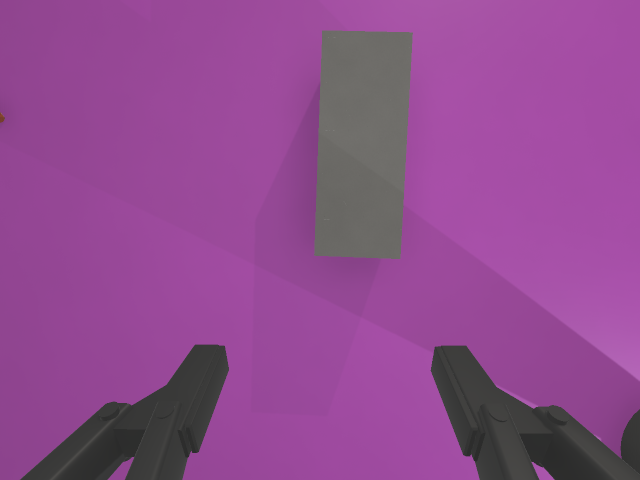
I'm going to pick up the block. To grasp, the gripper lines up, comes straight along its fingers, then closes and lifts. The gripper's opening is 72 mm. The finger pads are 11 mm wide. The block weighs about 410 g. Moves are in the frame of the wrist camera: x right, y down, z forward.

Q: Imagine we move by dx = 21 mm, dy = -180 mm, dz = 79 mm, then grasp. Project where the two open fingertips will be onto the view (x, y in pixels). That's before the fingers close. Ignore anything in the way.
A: (301, 13) and (419, 10)

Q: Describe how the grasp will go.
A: The fingers miss it, and close on air.

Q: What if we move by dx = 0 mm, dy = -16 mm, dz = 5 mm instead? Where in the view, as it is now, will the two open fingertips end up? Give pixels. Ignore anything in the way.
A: (231, 308) and (427, 308)

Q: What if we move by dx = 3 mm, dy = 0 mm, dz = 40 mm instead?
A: (257, 326) and (407, 326)

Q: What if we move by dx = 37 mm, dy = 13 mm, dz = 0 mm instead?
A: (332, 394) and (538, 396)

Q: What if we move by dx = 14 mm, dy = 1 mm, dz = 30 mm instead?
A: (277, 335) and (438, 335)

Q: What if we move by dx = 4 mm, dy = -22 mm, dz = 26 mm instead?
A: (254, 283) and (419, 283)

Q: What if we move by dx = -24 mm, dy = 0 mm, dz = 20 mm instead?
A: (185, 338) and (356, 339)

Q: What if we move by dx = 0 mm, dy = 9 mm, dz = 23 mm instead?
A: (243, 357) and (412, 357)
